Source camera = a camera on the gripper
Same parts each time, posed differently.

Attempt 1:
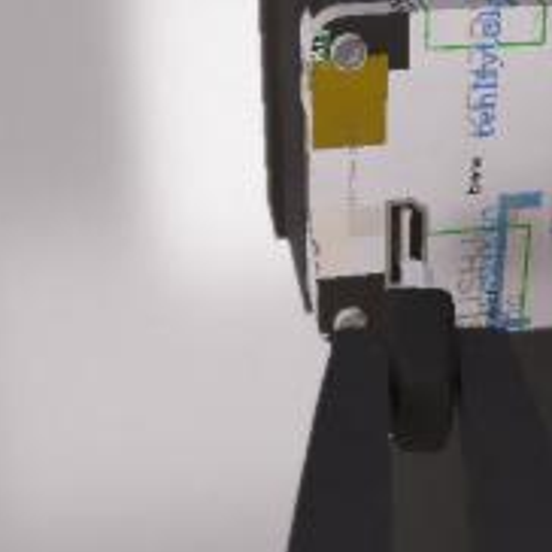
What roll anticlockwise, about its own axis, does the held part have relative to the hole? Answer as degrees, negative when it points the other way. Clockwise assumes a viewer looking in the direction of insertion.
-2

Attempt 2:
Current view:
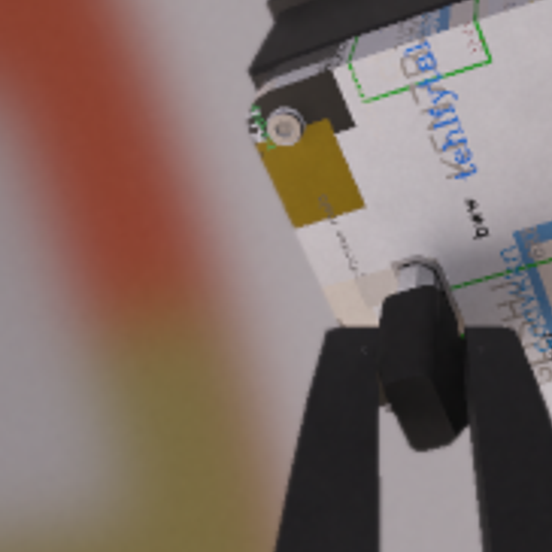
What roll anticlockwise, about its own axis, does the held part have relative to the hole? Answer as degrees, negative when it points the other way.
0
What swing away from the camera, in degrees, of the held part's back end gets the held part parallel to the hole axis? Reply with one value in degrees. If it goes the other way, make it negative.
0

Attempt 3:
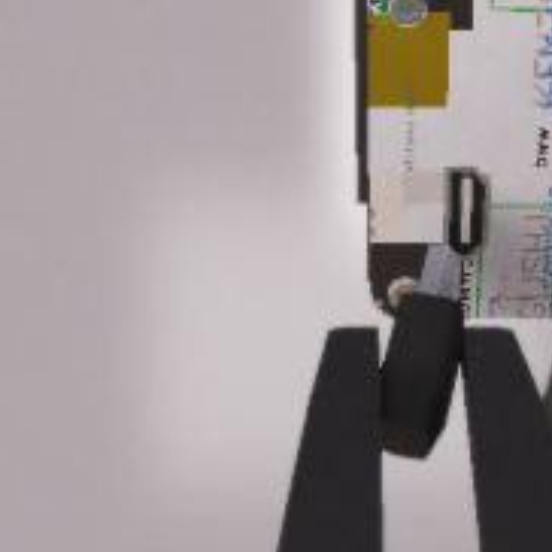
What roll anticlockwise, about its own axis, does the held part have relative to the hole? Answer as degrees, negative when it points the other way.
-1
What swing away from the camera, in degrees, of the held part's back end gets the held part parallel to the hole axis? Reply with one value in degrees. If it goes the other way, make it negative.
-23

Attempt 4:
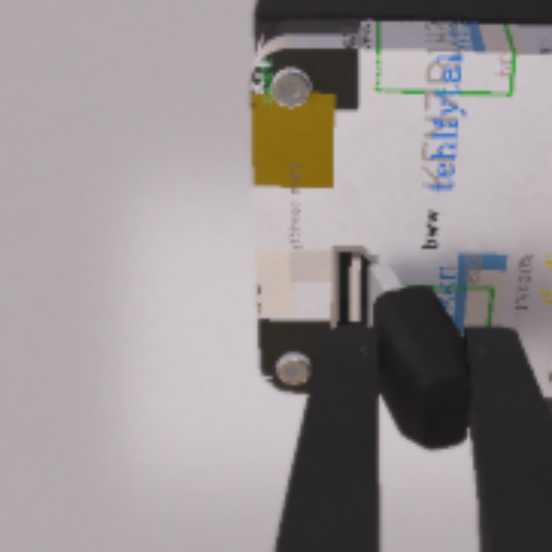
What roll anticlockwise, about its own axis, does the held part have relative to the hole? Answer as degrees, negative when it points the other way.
1
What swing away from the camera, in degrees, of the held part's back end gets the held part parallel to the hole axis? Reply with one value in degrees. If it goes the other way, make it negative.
1

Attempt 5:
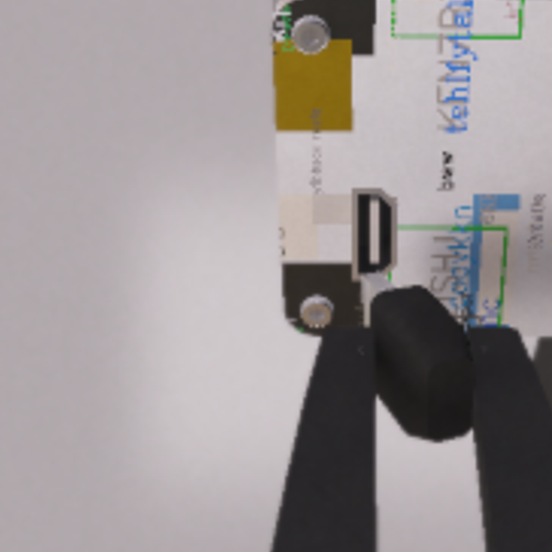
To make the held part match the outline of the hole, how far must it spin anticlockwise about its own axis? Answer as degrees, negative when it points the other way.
0
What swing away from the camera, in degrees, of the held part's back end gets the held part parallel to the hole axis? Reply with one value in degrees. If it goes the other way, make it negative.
9

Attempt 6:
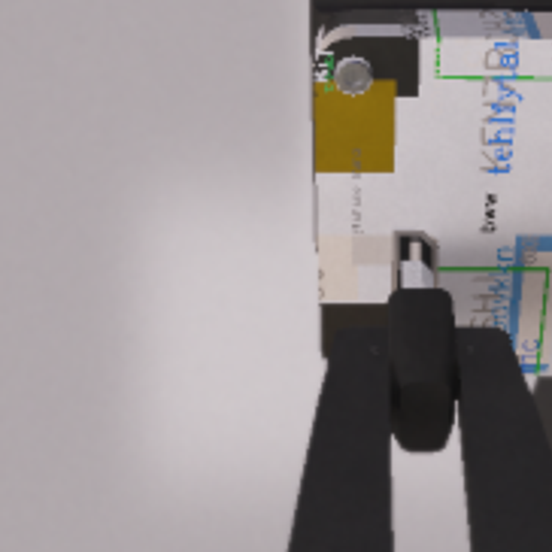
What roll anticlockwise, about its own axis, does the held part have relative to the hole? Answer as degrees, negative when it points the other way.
0
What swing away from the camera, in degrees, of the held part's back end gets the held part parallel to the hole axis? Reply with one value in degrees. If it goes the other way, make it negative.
0
